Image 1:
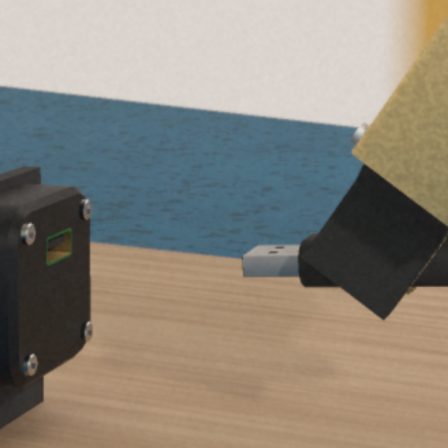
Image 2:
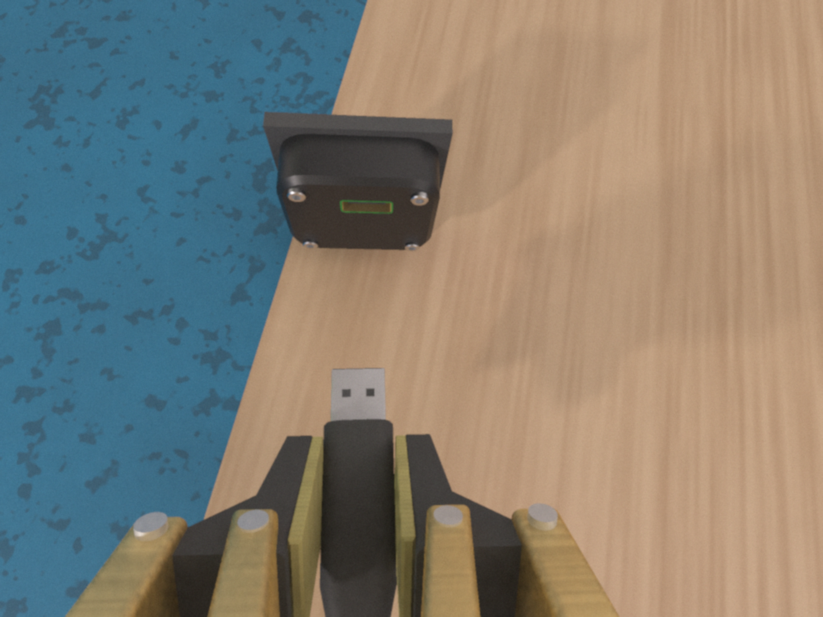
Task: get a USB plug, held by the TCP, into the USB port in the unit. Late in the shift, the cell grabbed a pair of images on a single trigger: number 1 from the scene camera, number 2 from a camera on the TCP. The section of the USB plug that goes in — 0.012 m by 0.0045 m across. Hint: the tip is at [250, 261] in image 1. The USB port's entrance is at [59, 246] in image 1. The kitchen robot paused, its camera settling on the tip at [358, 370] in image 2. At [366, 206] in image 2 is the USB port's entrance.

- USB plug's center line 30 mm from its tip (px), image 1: [393, 259]
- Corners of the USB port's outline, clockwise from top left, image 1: [46, 240], [70, 229], [70, 252], [47, 263]
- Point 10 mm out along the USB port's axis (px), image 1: [103, 249]
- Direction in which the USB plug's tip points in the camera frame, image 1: [-0.97, 0.02, 0.23]
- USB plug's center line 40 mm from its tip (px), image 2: [358, 564]
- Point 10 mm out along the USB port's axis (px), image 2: [365, 242]
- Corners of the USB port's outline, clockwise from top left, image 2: [341, 201], [391, 202], [390, 212], [342, 211]
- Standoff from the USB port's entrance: 42.7 mm
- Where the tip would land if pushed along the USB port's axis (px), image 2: [363, 207]
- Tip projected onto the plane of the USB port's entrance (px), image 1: [57, 249]

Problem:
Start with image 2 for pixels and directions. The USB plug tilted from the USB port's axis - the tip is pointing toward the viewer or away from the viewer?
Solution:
Away

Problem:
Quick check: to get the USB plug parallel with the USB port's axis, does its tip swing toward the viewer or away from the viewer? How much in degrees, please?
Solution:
Toward, 4°

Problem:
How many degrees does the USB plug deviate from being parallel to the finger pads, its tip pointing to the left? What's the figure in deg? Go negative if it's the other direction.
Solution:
+1
